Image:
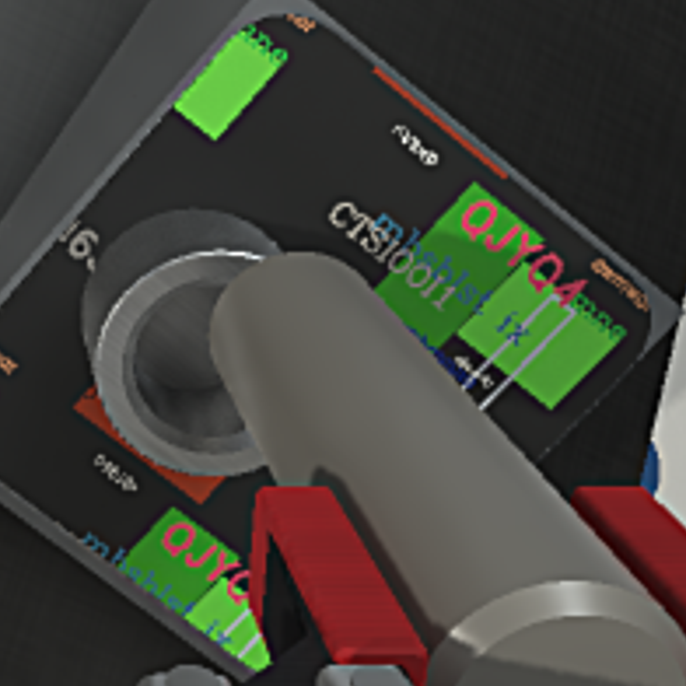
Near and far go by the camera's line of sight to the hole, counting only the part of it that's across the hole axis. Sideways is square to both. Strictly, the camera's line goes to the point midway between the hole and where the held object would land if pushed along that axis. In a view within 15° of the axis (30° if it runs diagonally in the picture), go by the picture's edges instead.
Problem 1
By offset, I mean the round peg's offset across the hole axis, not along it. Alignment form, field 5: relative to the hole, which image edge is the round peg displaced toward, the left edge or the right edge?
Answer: Right edge
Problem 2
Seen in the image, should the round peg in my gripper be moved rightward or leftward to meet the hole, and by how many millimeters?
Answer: Leftward, 12.7 mm
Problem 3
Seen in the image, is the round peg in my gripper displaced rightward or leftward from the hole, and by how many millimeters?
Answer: Rightward, 12.7 mm
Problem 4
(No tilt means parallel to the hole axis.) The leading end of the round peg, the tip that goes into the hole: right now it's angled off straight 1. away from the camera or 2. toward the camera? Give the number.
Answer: 2
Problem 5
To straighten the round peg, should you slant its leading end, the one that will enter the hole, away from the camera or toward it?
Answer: away
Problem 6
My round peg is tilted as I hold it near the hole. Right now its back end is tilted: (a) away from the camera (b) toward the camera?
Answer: a
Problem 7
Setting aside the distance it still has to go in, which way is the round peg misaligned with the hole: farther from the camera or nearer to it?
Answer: Nearer
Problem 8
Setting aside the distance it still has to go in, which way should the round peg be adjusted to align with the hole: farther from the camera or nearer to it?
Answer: Farther
